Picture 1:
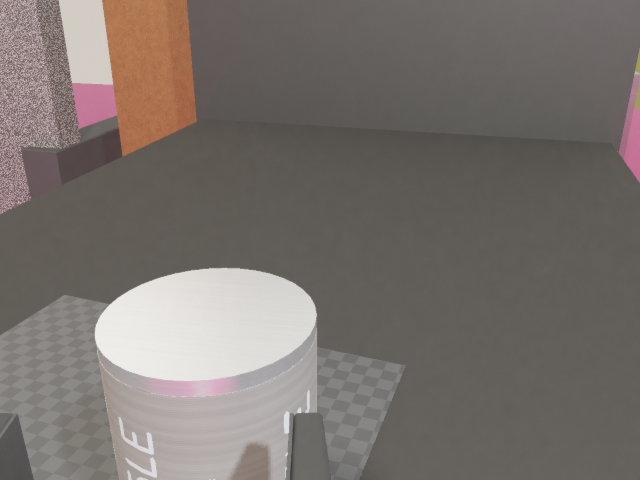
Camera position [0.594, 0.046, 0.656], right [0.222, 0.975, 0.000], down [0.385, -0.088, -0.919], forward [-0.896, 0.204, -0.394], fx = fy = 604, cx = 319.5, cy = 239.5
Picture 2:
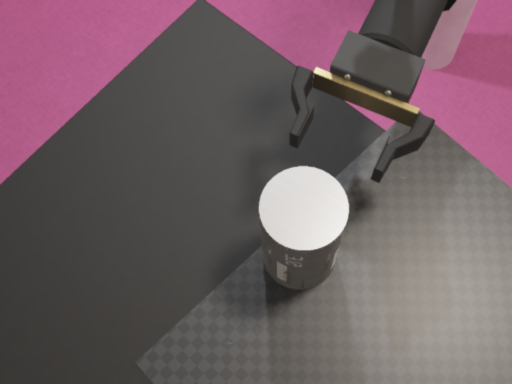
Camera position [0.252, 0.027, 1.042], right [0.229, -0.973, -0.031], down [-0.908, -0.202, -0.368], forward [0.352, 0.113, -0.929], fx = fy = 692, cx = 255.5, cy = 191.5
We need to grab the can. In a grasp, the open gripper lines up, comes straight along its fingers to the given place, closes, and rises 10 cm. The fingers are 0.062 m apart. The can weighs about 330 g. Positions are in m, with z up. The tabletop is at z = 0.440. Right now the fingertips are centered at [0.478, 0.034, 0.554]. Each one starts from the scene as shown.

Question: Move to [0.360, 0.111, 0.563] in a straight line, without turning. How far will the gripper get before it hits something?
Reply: About 0.030 m

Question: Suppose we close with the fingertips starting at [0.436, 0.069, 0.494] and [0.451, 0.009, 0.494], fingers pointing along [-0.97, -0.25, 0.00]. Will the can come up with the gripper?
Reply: No.
